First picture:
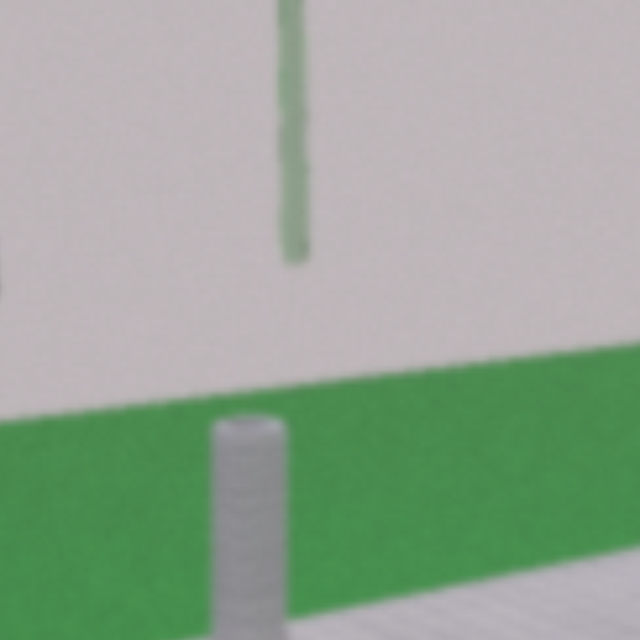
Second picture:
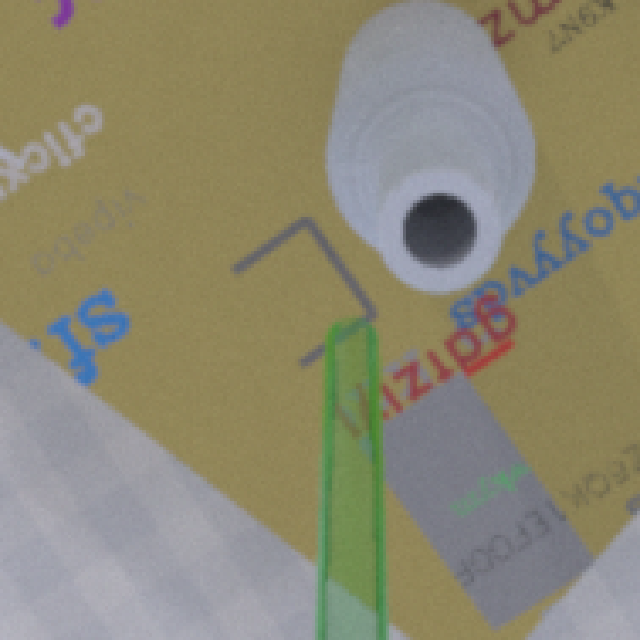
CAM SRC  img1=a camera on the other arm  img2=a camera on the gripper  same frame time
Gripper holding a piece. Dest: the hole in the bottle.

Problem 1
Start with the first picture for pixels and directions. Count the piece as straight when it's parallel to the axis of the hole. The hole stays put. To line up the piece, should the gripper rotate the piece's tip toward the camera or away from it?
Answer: Rotate the tip 6° away from the camera.

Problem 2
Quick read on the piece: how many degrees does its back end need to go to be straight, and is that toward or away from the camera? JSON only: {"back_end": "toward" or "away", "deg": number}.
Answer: {"back_end": "toward", "deg": 6}

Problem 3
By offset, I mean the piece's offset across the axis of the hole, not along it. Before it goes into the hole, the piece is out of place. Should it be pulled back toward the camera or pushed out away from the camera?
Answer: Pulled back

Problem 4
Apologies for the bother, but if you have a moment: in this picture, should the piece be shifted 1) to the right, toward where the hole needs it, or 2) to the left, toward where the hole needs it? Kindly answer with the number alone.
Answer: 2

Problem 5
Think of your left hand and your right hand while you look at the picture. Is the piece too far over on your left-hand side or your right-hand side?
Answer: It's too far over on the right-hand side.

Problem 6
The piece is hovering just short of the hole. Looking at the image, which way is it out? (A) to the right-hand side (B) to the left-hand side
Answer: A
